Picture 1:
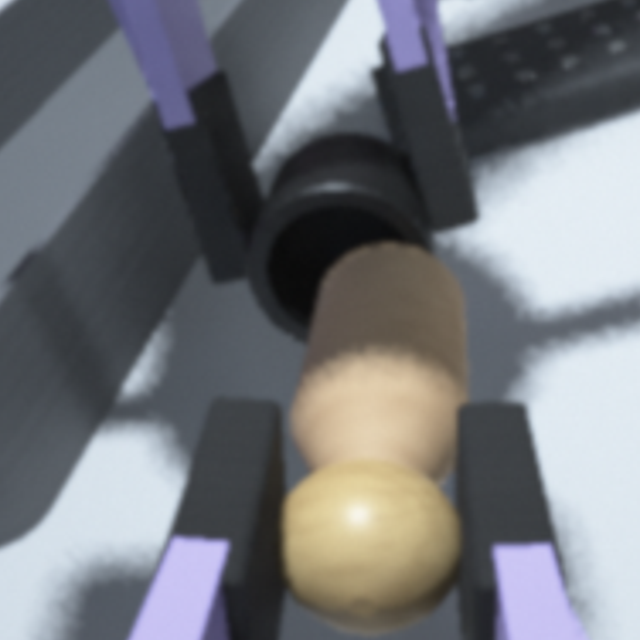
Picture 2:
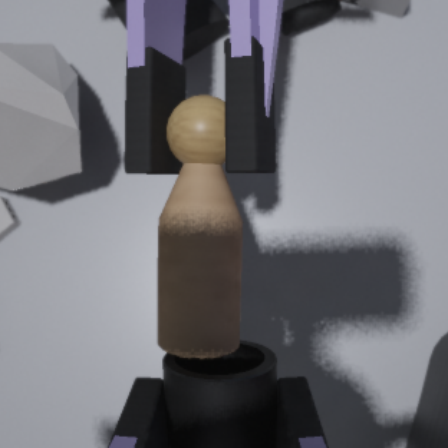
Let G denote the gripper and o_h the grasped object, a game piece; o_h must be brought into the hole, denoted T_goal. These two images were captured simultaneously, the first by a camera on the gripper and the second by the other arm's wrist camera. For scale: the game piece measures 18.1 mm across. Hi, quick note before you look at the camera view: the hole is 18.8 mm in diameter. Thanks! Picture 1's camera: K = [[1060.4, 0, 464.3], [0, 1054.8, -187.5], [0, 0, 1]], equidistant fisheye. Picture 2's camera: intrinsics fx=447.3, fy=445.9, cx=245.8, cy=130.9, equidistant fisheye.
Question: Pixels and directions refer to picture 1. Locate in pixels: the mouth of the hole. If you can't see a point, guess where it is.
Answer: (341, 273)
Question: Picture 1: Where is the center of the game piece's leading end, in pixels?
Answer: (392, 306)
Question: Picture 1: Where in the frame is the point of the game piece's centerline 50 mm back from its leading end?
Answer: (366, 566)
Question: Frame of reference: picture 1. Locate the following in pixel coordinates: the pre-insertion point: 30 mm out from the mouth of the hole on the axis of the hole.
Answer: (324, 394)
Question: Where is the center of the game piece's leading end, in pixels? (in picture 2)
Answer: (198, 345)
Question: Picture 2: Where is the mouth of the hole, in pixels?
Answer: (219, 357)
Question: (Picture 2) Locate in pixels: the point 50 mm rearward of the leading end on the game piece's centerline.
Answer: (204, 119)
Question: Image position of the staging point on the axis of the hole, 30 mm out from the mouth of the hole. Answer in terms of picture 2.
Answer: (216, 216)
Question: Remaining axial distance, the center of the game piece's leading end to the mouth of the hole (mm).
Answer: 1 mm
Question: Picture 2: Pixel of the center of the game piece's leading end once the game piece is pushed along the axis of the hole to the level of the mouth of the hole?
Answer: (198, 347)
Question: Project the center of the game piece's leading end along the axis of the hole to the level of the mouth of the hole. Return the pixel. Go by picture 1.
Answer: (392, 304)
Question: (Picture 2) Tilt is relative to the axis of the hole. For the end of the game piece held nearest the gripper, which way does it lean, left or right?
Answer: right
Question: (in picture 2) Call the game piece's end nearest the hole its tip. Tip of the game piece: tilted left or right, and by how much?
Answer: Left by 2°
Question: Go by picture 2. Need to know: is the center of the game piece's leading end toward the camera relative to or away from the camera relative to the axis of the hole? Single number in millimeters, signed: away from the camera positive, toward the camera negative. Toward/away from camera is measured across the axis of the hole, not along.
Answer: 6
